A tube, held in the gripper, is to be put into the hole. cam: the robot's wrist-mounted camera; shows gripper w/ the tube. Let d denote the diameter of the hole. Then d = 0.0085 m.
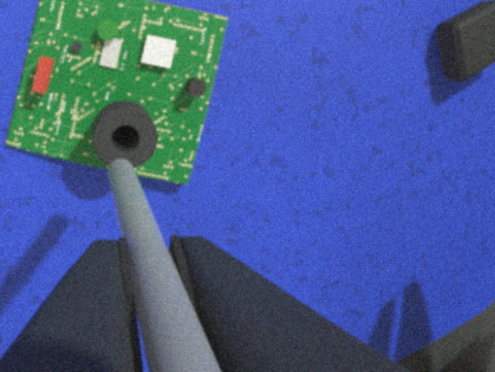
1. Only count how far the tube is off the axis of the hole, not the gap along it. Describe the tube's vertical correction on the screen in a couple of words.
Move it up
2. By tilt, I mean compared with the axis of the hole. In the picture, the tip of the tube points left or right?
left
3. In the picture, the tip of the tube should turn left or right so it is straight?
right
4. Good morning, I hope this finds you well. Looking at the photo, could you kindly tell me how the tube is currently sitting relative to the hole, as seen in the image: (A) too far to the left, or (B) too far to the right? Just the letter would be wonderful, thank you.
A
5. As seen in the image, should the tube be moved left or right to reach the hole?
Right
